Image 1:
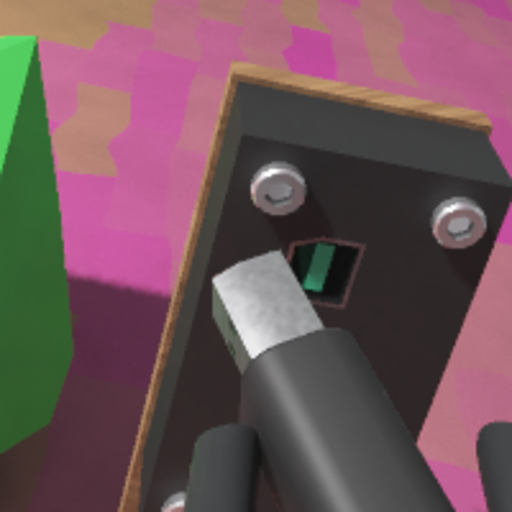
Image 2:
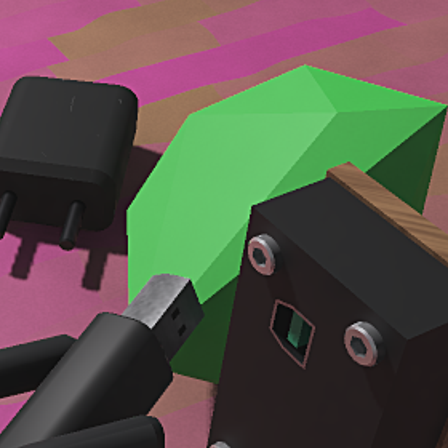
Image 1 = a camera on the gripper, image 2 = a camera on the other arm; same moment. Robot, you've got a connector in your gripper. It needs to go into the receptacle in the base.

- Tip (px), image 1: (244, 284)
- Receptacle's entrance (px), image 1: (319, 271)
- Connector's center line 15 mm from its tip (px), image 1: (306, 403)
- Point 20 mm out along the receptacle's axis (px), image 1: (340, 382)
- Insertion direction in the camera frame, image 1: [-0.08, -0.43, 0.90]
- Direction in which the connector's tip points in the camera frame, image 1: [-0.41, -0.63, 0.65]
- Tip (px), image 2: (178, 291)
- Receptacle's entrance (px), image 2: (291, 330)
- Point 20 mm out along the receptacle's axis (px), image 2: (182, 375)
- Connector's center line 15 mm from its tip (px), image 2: (125, 359)
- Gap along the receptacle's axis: 13.7 mm
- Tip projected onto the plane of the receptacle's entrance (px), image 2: (251, 263)
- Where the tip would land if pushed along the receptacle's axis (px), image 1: (240, 215)
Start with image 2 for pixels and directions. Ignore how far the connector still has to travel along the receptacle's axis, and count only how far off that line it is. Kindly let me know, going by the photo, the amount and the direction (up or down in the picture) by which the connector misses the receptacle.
Up, 12.0 mm
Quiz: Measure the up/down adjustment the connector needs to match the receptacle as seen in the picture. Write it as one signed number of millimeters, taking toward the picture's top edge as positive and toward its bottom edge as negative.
-12.0 mm
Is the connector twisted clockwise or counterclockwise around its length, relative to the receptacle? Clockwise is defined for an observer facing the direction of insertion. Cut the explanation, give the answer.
Counterclockwise
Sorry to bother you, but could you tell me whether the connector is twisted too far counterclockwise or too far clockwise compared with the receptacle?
Counterclockwise
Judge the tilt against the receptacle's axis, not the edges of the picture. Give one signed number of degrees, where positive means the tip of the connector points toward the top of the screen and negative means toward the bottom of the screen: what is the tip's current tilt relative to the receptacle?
26.2
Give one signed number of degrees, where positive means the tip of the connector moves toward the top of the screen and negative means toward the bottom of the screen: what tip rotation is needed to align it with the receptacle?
-26.2
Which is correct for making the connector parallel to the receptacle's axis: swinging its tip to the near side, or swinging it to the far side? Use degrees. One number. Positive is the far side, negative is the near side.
-5.9
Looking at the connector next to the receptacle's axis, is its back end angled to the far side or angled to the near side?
Near side
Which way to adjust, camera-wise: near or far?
Near.
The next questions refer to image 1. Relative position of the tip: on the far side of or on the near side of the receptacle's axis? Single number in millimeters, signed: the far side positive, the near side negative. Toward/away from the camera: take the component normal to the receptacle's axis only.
-8.9
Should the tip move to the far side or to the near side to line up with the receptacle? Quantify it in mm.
Far side, 8.9 mm
